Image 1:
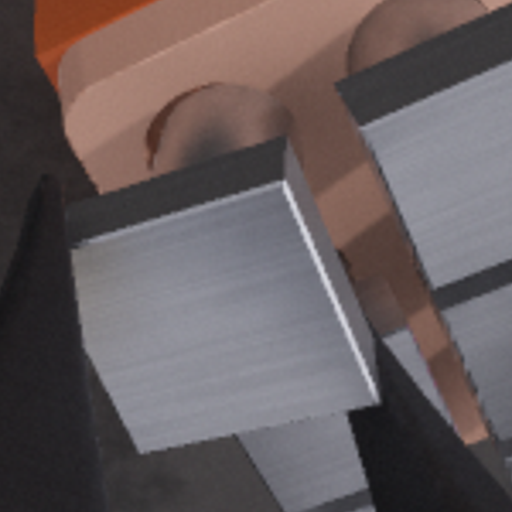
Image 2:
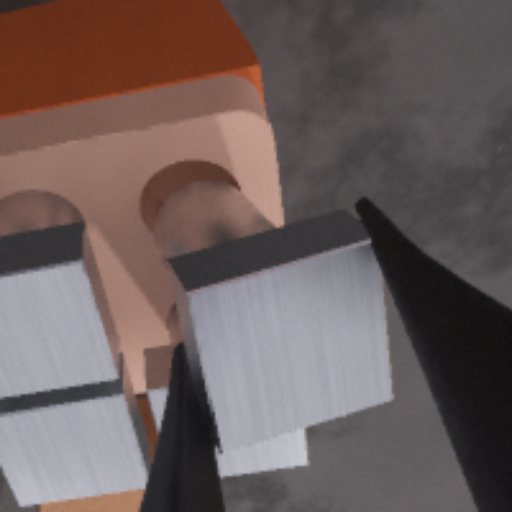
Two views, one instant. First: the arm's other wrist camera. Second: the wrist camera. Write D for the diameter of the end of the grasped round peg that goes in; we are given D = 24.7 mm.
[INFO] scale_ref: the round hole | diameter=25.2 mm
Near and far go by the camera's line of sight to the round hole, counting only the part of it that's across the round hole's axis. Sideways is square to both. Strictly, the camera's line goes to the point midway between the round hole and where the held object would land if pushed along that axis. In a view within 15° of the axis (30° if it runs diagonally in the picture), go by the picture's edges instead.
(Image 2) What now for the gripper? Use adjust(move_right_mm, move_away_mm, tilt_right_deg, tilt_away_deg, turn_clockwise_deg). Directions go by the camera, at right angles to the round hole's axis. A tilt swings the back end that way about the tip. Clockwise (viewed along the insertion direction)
adjust(-2.1, -2.9, -13, 11, 0)

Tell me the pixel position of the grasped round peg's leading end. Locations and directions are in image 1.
(231, 149)

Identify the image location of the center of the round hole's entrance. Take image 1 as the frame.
(212, 144)

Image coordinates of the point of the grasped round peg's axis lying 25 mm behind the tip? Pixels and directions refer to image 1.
(221, 217)

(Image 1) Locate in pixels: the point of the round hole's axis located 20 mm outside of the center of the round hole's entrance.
(235, 207)

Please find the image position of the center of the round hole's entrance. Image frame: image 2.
(190, 204)

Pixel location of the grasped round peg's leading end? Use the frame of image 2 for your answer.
(204, 229)

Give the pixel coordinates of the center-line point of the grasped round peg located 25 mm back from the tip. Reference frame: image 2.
(239, 274)

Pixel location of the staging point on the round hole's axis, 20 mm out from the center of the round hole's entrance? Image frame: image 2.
(198, 254)

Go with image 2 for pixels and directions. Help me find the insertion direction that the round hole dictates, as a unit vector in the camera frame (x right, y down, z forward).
[-0.02, -0.56, 0.83]

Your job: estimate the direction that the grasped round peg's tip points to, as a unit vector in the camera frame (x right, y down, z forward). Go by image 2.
[-0.20, -0.35, 0.92]

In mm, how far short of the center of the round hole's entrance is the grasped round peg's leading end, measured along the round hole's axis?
7.0 mm

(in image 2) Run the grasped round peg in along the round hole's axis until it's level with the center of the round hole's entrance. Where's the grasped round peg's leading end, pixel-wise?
(201, 212)

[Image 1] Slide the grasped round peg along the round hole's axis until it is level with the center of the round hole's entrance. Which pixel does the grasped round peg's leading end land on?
(223, 128)

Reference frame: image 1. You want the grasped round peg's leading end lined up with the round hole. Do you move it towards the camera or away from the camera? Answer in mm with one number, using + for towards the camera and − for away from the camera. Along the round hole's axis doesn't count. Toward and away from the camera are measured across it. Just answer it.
-2.4

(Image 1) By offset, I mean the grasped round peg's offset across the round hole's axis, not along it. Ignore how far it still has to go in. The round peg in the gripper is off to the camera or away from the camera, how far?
To the camera, 2.4 mm.
